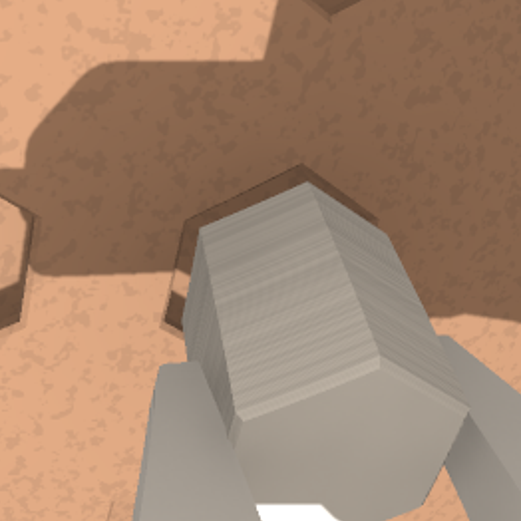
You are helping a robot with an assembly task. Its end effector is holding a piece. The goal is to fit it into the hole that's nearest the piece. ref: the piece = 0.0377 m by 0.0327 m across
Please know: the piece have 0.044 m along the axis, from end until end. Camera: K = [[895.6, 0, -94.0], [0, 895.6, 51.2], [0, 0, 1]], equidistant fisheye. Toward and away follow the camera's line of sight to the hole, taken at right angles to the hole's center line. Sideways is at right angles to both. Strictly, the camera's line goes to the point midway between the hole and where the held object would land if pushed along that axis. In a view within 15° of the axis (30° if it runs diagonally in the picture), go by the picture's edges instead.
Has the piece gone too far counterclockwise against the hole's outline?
Yes
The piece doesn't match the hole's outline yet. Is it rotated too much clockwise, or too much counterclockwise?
It's rotated too much counterclockwise.
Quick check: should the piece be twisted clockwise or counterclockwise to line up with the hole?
clockwise
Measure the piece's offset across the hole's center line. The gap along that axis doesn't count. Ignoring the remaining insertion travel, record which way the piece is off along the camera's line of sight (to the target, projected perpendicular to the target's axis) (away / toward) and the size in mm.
Toward, 1.9 mm
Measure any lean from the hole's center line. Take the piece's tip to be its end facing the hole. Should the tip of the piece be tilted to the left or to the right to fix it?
The tip should be tilted to the left.
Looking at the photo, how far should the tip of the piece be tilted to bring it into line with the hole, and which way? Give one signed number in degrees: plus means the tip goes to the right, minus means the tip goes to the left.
-9°
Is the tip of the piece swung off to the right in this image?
Yes.
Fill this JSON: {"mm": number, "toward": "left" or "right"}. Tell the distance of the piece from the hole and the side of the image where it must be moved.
{"mm": 1.6, "toward": "left"}
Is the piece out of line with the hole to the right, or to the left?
right
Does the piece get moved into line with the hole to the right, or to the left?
left
